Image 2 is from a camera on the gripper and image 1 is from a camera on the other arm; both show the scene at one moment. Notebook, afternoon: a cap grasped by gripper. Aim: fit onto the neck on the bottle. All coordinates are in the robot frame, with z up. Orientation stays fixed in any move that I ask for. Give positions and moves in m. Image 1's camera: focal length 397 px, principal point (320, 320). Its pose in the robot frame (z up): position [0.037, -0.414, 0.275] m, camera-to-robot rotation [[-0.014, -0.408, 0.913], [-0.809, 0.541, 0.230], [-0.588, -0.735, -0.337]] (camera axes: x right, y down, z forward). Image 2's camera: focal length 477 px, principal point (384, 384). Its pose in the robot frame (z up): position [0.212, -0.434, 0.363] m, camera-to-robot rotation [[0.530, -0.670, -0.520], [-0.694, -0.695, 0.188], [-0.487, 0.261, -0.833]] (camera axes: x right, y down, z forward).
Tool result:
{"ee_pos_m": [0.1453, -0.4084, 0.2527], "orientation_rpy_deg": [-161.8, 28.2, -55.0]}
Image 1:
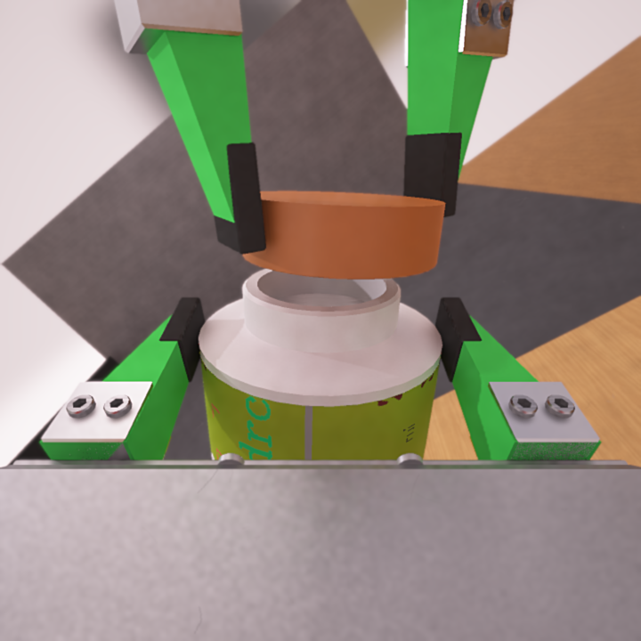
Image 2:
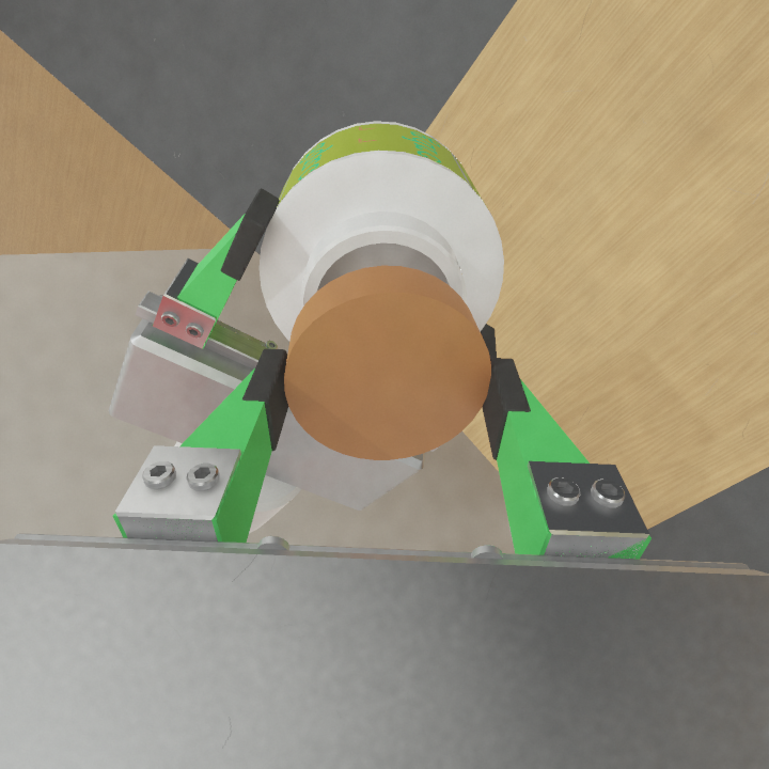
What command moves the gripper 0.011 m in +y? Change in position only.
[0.0000, 0.0110, 0.0000]
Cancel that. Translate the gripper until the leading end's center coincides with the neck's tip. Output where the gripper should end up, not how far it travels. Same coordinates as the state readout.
[0.1527, -0.3984, 0.2469]
